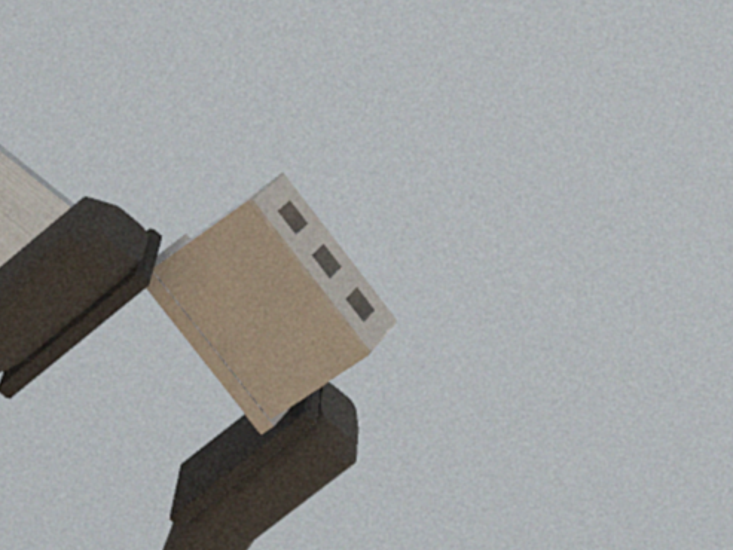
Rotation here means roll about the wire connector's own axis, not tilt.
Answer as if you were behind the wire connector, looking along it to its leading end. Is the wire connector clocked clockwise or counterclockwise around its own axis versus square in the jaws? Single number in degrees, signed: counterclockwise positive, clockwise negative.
19.1
